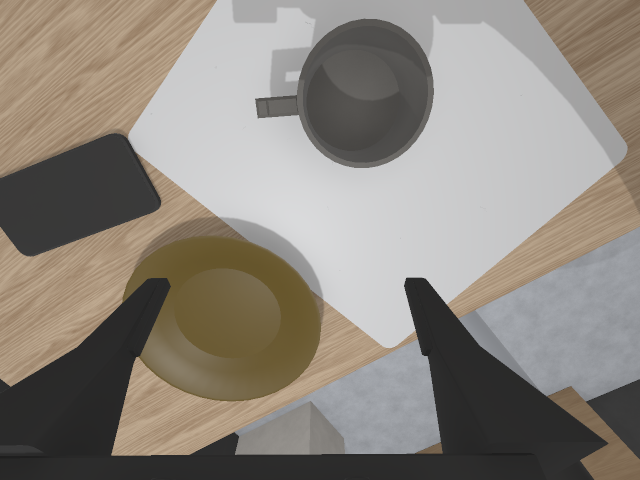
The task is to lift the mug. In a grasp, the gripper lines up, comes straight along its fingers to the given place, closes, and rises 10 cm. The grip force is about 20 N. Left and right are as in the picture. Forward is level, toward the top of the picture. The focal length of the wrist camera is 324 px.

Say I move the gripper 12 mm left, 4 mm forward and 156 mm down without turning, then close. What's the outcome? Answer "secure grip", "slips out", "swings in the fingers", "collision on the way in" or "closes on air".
closes on air
